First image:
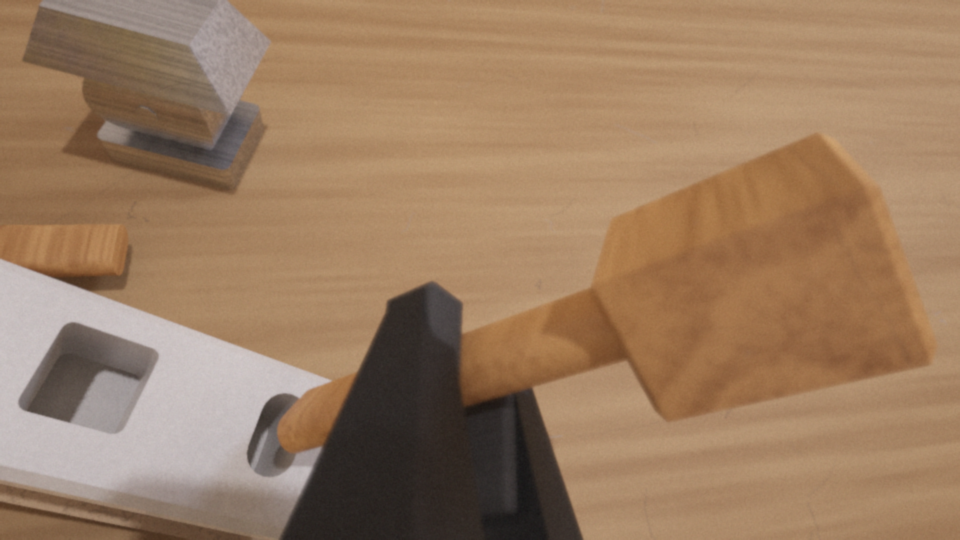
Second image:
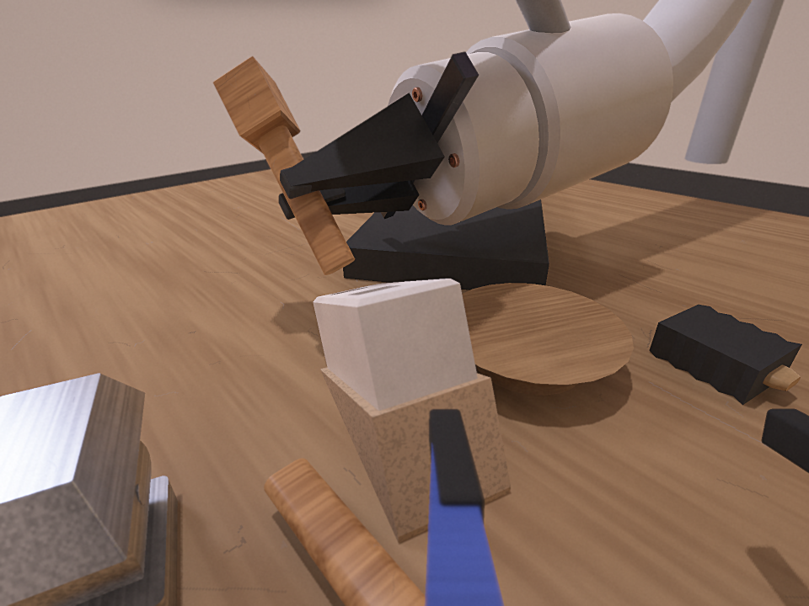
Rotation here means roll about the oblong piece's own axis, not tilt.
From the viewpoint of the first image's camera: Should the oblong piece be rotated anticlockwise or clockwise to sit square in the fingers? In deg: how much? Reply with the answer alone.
30 degrees anticlockwise

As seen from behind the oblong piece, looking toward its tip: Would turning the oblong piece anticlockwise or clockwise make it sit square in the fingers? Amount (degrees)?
30 degrees anticlockwise

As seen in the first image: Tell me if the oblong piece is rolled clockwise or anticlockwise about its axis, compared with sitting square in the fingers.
Clockwise

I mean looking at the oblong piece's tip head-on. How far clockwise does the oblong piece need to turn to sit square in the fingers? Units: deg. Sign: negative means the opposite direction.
30
